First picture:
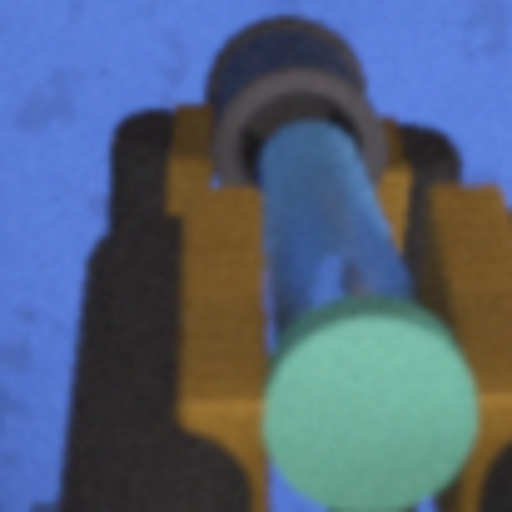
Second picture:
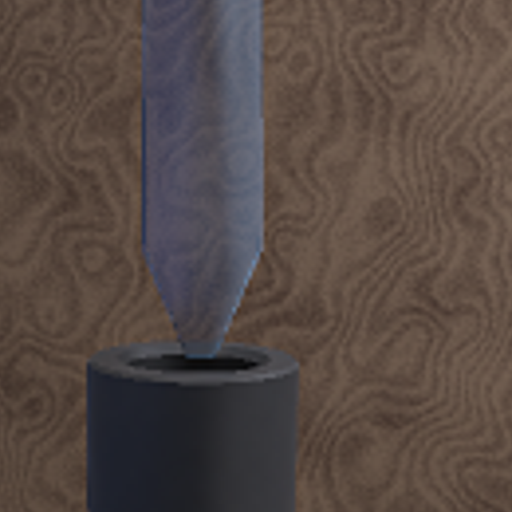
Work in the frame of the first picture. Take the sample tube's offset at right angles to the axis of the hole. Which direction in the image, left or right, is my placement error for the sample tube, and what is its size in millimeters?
Right, 1 mm
